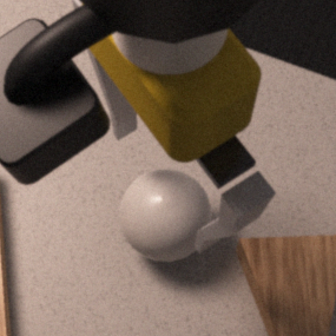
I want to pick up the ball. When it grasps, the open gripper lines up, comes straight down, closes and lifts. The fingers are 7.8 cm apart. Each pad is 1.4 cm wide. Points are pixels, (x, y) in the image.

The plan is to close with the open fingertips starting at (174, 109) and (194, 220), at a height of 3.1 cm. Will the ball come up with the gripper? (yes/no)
no
